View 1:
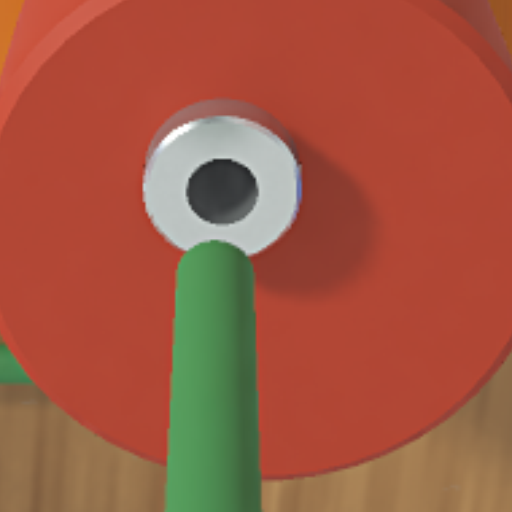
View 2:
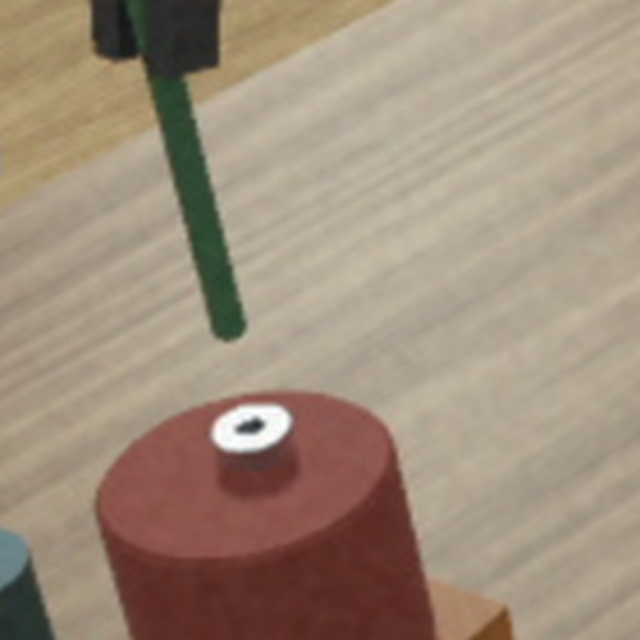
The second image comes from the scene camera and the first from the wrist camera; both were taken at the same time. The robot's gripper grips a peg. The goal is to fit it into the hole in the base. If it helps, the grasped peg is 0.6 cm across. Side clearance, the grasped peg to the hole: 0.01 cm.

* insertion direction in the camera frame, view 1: [0.03, -0.39, 0.92]
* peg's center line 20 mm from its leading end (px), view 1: (214, 394)
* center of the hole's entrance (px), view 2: (250, 426)
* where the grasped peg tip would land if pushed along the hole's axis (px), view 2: (253, 423)
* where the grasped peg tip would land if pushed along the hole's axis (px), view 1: (216, 181)

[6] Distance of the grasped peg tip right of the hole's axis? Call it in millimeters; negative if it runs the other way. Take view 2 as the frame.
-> 1
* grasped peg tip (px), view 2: (231, 335)
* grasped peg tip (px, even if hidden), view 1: (215, 270)
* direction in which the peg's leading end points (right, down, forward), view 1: [0.03, -0.39, 0.92]
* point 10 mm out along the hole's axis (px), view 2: (238, 378)

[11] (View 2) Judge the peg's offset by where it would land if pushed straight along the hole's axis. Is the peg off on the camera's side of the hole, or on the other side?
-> the other side

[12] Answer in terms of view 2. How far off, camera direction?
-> 1 mm too far from the camera.

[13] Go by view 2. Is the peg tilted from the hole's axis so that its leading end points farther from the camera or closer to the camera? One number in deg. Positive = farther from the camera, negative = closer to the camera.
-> 0.0
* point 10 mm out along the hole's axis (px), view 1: (222, 239)
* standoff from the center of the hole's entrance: 18 mm
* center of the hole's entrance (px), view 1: (222, 192)
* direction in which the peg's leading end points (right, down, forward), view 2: [0.11, 0.80, 0.59]

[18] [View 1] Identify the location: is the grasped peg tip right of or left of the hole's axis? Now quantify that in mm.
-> 1 mm left
